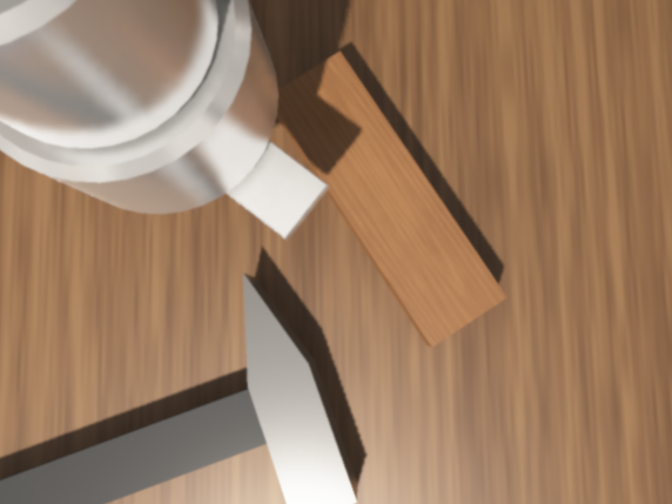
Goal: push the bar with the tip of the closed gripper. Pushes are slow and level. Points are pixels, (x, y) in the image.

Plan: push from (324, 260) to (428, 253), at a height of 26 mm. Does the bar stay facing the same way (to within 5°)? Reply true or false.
false
